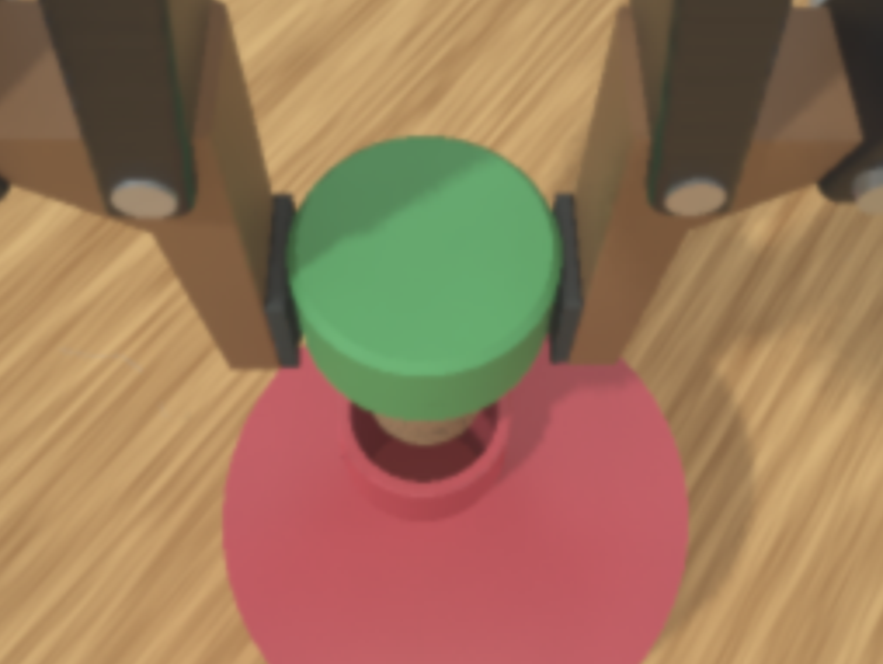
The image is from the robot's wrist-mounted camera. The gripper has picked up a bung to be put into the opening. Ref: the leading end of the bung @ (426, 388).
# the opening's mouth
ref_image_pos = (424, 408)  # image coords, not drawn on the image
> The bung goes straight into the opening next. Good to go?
Yes. It's lined up and straight, so guide it straight in.

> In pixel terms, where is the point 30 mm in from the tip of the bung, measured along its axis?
(425, 283)

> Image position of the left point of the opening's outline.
(349, 409)

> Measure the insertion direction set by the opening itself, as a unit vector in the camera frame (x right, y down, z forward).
[-0.07, 0.52, 0.85]

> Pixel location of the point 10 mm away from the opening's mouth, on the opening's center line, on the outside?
(424, 380)

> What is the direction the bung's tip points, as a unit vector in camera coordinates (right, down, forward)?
[-0.06, 0.52, 0.85]

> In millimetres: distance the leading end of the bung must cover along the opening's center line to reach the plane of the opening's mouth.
7 mm

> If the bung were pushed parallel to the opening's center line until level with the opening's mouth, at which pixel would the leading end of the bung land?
(426, 408)

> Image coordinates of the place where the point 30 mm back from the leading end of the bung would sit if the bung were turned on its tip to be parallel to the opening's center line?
(426, 284)
